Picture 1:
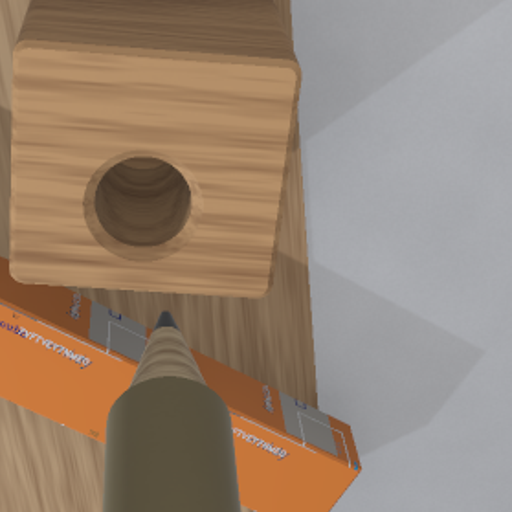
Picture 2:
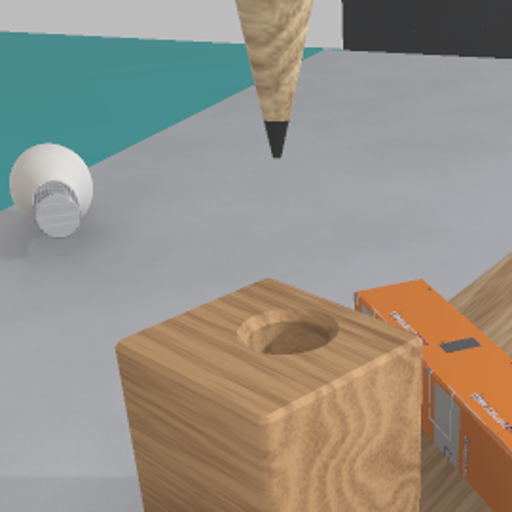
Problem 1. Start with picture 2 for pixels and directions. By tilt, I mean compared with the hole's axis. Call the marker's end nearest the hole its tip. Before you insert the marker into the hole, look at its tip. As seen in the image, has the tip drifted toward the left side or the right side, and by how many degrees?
The left side, 3 degrees
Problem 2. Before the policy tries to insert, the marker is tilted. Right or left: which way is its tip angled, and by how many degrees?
Left, 3 degrees
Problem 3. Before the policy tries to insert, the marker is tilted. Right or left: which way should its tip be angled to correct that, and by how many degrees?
Right, 3 degrees
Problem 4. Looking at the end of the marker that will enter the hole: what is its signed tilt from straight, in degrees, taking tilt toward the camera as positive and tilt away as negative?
3°
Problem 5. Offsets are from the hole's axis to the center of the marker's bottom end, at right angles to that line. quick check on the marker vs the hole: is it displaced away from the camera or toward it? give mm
away from the camera, 4.8 mm
